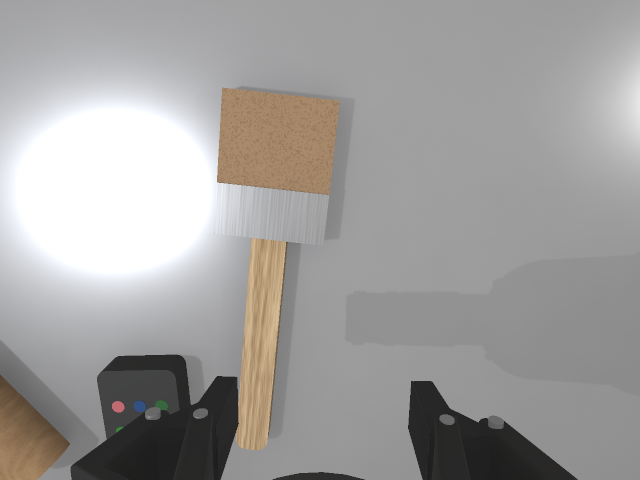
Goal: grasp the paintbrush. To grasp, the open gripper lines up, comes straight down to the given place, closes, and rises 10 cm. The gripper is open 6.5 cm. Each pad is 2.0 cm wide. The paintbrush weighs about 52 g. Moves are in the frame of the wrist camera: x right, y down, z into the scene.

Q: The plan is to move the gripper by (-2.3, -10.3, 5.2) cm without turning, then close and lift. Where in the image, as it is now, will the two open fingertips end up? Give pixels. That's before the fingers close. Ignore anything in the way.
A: (211, 156) and (341, 158)

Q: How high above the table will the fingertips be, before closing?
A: 0.7 cm

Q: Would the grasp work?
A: Yes.

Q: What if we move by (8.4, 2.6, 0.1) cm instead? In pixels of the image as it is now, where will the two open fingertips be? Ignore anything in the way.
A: (457, 467) and (628, 472)

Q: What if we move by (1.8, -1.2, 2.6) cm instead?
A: (291, 351) and (439, 355)
